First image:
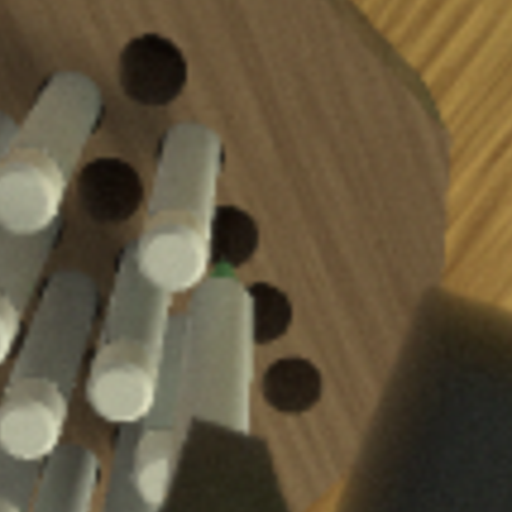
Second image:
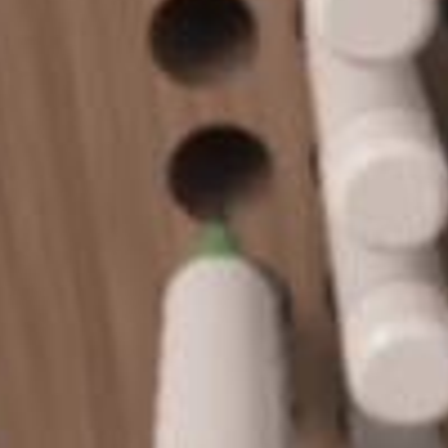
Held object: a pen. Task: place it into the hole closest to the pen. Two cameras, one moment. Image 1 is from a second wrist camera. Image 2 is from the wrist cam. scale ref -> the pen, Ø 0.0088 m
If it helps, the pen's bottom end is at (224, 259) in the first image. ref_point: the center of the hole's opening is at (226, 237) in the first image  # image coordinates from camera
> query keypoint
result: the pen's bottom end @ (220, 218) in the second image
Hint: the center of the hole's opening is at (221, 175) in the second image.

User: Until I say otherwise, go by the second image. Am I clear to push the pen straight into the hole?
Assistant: Yes. It's lined up and straight, so guide it straight in.
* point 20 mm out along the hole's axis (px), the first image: (222, 278)
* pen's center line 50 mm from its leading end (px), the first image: (214, 389)
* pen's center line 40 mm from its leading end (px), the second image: (219, 408)
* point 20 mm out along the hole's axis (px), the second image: (220, 250)
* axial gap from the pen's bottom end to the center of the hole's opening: 11.6 mm
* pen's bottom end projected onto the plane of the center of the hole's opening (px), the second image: (220, 176)
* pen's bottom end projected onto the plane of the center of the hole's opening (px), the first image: (226, 236)
